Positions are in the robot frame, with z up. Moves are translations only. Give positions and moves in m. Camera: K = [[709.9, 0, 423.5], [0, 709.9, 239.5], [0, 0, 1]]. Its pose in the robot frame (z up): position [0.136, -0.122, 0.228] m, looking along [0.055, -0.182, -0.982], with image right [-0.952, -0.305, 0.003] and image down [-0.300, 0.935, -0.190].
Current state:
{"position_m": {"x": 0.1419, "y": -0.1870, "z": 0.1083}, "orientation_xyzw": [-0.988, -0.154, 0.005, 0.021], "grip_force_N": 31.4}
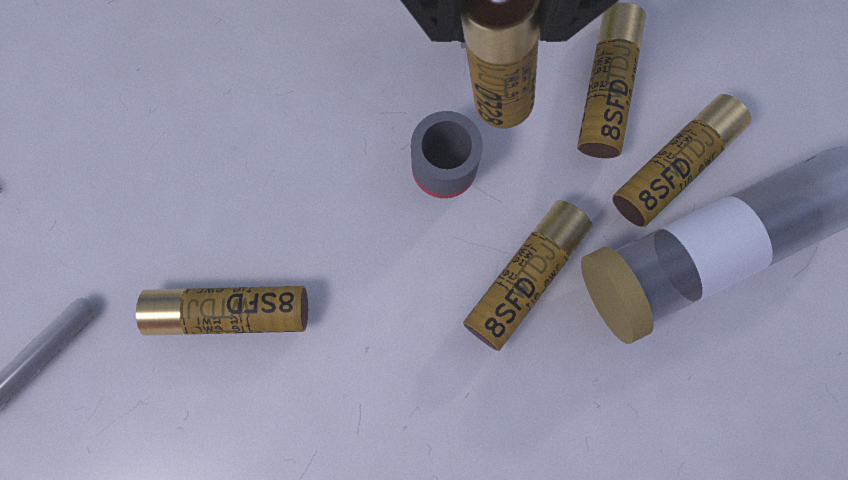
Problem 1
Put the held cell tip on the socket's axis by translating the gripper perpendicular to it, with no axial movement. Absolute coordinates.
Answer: {"x": 0.1548, "y": -0.1872, "z": 0.1083}
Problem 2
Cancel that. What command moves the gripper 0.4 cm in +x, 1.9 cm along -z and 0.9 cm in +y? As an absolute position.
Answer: {"x": 0.1459, "y": -0.1780, "z": 0.0893}
